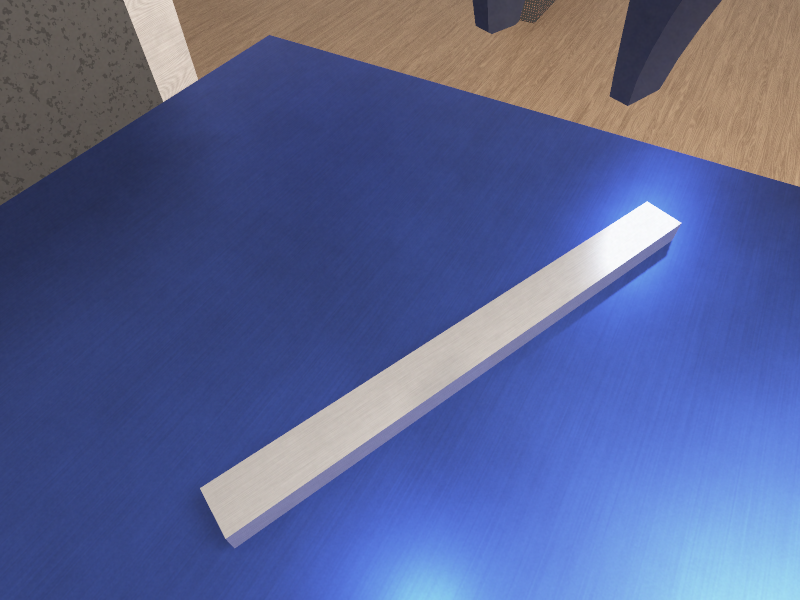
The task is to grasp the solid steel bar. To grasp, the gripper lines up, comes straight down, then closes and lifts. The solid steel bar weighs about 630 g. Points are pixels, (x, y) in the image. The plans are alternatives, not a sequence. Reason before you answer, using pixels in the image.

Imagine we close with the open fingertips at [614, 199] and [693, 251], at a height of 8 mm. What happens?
Way in: clear.
The fingers overlap it by 5 mm from their tips.
Width at the pads: 22 mm
Once gripped, the pads press on it head-on.
Weight: about 630 g
Center of mass: [482, 339], 129 mm horizontally from the middle of where it's gripped
That's more twist than the pads can resist.
Answer: It swings in the fingers, since they grip too far from its center of mass.

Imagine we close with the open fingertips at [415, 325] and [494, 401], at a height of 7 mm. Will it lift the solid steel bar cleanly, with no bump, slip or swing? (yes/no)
Way in: clear.
The fingers overlap it by 6 mm from their tips.
Width at the pads: 23 mm
Once gripped, the pads press on it head-on.
Weight: about 630 g
Center of mass: [482, 339], 20 mm horizontally from the middle of where it's gripped
The pads can hold that.
Answer: yes
